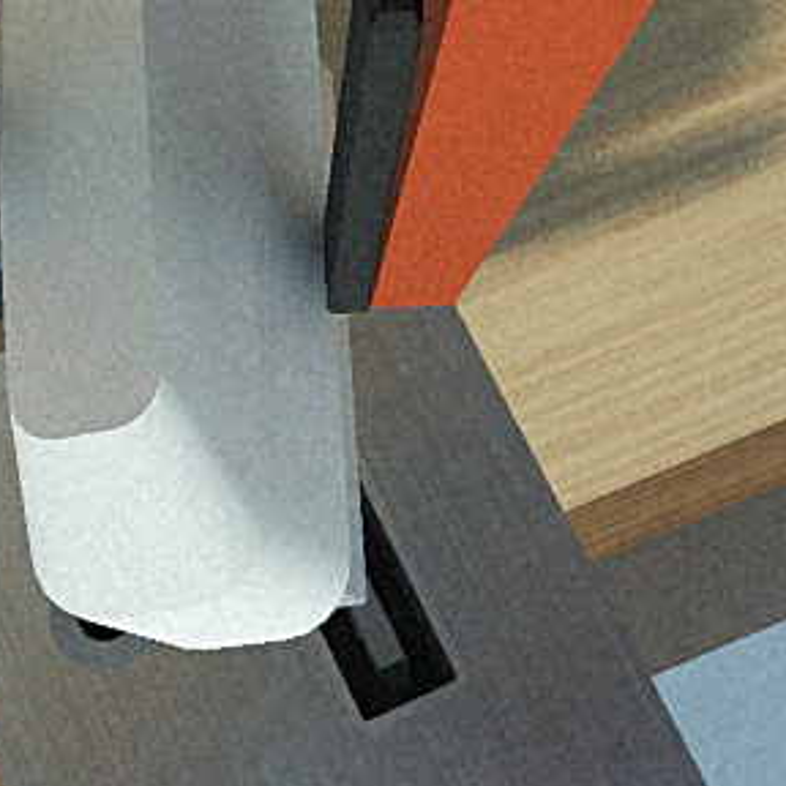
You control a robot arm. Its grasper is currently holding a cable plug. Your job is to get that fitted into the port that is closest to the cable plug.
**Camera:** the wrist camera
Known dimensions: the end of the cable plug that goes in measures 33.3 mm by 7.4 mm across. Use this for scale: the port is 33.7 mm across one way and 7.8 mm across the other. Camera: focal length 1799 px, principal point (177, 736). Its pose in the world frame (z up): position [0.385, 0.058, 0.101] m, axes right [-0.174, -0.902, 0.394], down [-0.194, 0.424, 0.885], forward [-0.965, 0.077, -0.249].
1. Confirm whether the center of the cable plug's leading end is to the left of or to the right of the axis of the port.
Right
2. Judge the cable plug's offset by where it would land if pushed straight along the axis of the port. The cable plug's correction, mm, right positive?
-1.5 mm
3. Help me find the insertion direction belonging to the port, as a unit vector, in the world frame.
[-1.00, 0.00, 0.00]
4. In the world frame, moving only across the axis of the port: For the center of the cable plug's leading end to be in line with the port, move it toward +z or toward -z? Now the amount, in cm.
-z, 0.01 cm
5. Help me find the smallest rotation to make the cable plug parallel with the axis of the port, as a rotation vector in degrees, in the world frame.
[0, 0, -16]
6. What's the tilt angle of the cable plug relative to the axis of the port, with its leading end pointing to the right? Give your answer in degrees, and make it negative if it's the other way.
15
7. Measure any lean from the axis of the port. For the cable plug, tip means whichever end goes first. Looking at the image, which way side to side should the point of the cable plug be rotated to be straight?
Left
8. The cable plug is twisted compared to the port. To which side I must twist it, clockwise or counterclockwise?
Counterclockwise
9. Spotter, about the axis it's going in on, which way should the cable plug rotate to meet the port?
Counterclockwise
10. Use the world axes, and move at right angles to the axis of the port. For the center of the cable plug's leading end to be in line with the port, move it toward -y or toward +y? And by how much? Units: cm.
+y, 0.15 cm
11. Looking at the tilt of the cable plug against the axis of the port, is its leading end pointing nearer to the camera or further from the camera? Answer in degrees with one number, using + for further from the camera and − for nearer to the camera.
2
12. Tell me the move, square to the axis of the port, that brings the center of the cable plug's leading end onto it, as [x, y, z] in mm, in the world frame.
[0.0, 1.5, -0.1]
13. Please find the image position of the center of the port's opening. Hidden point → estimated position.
(319, 511)
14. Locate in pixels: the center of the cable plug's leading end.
(293, 344)
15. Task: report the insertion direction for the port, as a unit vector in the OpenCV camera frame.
[0.17, 0.19, 0.97]
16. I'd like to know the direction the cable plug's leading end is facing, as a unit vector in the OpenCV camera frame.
[0.41, 0.07, 0.91]
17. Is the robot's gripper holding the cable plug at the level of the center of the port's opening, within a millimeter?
No
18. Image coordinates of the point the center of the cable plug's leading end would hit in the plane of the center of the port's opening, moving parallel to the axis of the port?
(337, 504)
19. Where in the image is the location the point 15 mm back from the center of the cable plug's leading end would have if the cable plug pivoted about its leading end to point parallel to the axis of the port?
(261, 230)
